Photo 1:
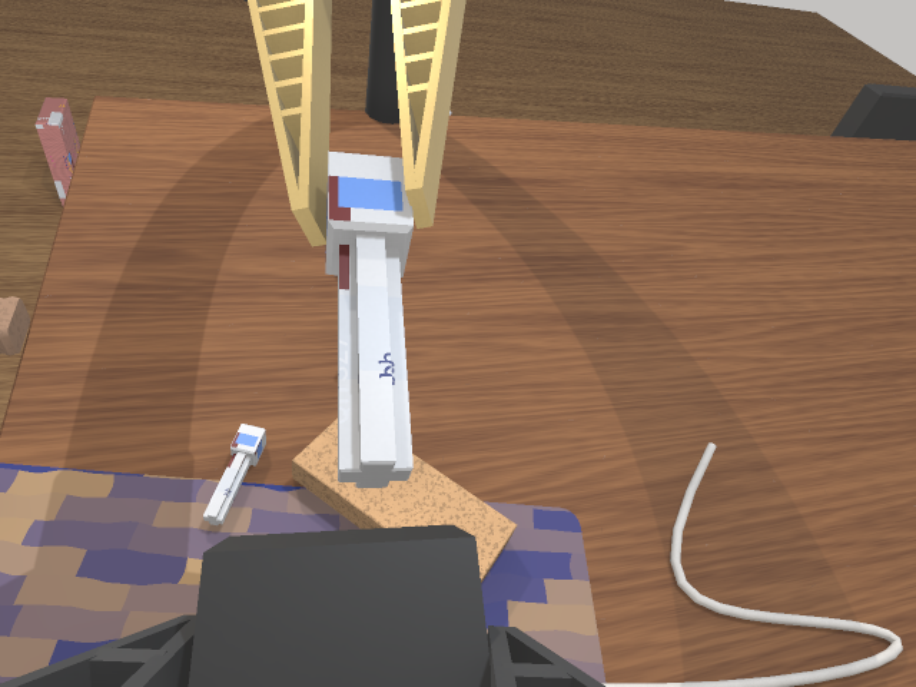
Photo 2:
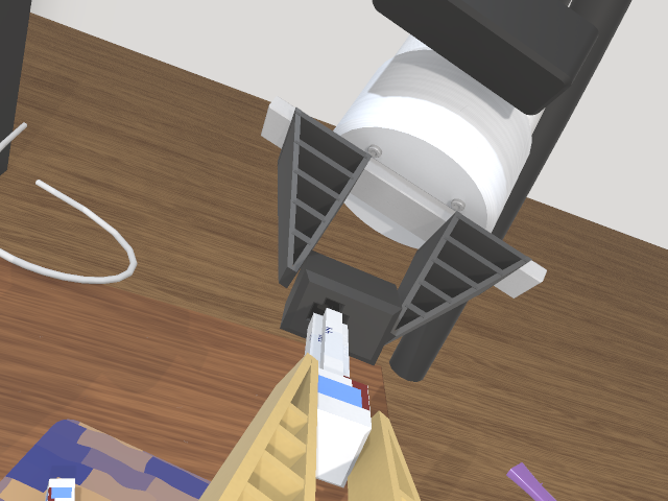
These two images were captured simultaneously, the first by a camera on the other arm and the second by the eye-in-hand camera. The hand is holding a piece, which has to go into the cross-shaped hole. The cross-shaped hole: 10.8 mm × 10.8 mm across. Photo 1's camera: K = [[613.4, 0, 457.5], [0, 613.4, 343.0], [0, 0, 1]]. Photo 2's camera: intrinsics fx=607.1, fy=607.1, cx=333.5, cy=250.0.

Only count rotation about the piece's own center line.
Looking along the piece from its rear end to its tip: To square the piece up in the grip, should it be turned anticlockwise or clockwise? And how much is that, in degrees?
20° clockwise

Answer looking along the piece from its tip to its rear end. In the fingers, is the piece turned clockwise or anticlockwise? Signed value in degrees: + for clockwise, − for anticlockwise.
20
